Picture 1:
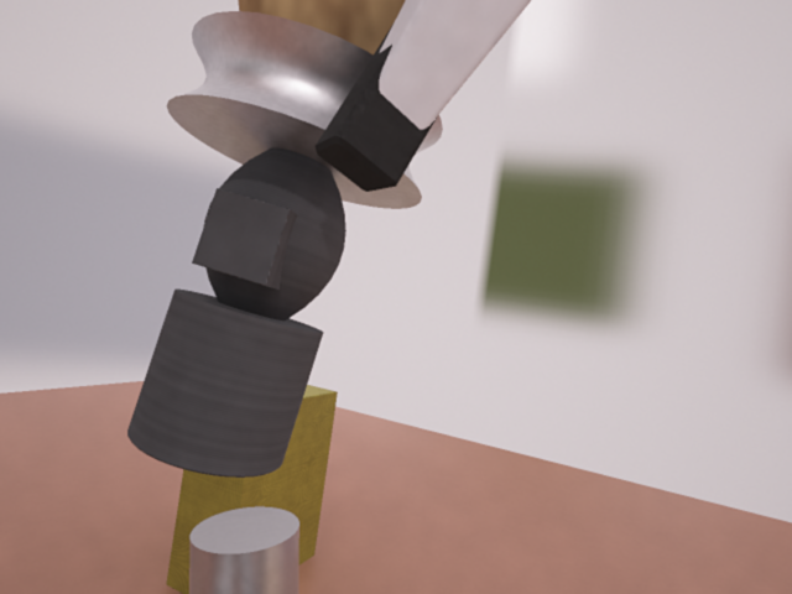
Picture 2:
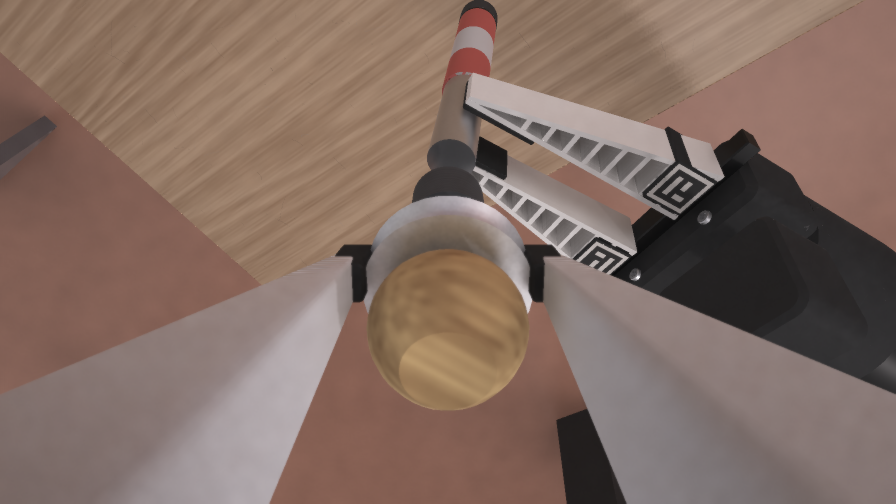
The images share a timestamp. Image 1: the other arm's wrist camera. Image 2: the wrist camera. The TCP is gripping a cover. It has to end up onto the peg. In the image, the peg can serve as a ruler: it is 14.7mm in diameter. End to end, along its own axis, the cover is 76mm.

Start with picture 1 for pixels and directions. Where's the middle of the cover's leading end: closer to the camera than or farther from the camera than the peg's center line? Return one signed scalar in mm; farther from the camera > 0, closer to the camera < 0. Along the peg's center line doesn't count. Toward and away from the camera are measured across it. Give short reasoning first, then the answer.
Picture 1: leading end at (208, 445), peg at (246, 528)
Picture 2: leading end at (447, 199), peg at (451, 160)
Let g be the gap along the axis, d the offset away from picture 1's camera, and s the offset to the right in picture 1
s ≈ -5.1 mm
In picture 1 it looks 10.7 mm out along the axis: 0.92 g + 0.39 d + 0.01 s = 10.7
In picture 2 it looks 1.3 mm across the axis (right is positive): -1.0 d + 0.02 s = 1.3
Solving: g = 12.3 mm, d = -1.4 mm
Final answer: -1.4

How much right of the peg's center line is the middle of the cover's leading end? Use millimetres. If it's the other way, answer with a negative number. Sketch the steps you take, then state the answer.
Leading end at (208, 445), peg at (246, 528)
Gap along the axis ≈ 12.3 mm
Pushed straight on, it lands at (207, 537)
Its miss has a component of 39.2 px left
Scale that way ≈ 7.73 px/mm
Offset = 39.2 / 7.73 = 5.1 mm
Final answer: -5.1

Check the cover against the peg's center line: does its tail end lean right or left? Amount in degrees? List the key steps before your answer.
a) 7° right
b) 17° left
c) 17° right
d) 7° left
Leading end at (208, 445)
50 mm back along its center line: (319, 102)
If it were straight, that would be at (212, 82)
The difference has a component of 106.4 px right
At about 7.43 px/mm, that's 106.4 / 7.43 = 14.3 mm
Its tail end leans asin(14.3 / 50) = 17° that way, so its leading end points left
Final answer: c

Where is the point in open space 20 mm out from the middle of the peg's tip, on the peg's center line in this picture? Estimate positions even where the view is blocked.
(247, 385)

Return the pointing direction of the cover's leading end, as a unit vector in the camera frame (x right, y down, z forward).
[-0.29, 0.95, -0.06]

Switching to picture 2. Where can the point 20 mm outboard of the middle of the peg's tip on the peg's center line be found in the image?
(443, 201)

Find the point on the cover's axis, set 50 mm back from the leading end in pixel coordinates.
(447, 290)

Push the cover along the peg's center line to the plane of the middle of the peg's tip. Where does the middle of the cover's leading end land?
(452, 174)

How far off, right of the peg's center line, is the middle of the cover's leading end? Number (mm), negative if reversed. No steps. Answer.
1.3

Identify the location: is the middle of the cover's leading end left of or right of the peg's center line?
Right
